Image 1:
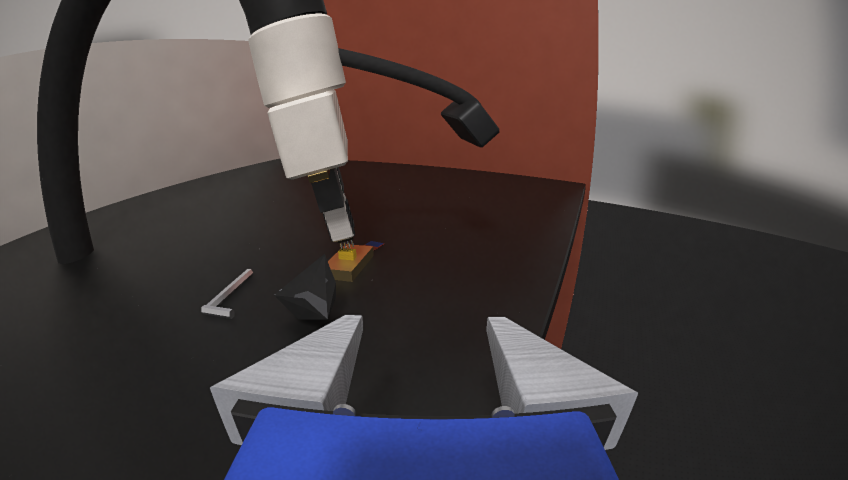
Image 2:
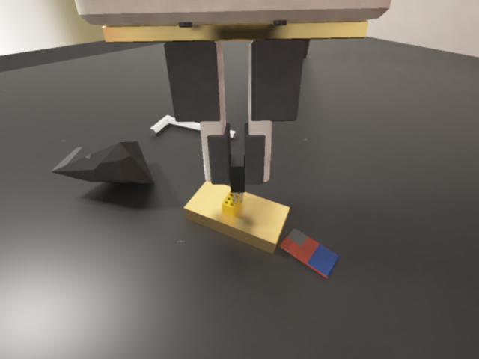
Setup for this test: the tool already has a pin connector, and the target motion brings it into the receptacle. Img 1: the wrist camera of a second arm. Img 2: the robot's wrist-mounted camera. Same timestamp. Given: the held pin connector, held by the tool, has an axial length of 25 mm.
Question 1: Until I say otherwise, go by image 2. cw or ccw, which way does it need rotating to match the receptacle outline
cw

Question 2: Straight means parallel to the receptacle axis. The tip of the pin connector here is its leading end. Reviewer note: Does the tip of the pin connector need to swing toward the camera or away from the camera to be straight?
The tip needs to swing 12° away from the camera.

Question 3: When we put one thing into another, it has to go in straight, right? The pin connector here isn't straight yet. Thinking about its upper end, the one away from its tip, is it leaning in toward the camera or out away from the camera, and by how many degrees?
Out away from the camera, 12 degrees.

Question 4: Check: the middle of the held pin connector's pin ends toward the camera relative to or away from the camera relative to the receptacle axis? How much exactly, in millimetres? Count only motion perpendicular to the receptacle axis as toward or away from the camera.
0.9 mm toward

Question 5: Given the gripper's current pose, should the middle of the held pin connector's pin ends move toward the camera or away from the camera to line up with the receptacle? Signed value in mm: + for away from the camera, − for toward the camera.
0.9

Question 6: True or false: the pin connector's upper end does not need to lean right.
false

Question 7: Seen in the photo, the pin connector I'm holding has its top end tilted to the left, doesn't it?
Yes
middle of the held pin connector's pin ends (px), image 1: [347, 247]
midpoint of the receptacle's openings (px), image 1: [347, 250]
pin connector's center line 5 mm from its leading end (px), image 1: [346, 242]
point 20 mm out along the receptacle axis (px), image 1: [345, 229]
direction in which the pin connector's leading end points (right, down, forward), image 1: [0.18, 0.87, 0.45]
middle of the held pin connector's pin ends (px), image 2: [238, 197]
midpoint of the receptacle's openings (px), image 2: [233, 197]
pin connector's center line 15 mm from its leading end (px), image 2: [237, 175]
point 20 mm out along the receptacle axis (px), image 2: [234, 172]
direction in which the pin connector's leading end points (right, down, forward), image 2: [0.02, 0.87, 0.50]
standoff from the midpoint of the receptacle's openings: 1.5 mm
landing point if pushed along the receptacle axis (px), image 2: [238, 199]
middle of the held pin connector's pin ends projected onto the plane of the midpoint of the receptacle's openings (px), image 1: [347, 248]

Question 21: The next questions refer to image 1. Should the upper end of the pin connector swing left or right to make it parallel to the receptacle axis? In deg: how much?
12° right

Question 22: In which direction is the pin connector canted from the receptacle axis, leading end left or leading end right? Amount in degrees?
12° right
